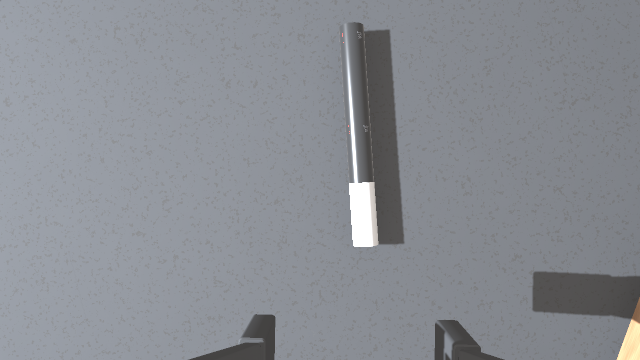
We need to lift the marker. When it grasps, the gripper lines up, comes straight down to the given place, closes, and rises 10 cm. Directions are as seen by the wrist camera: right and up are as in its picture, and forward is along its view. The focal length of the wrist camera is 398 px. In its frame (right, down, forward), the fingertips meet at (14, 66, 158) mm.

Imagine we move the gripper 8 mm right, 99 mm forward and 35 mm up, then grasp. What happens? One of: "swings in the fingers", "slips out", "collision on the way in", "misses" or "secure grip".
secure grip
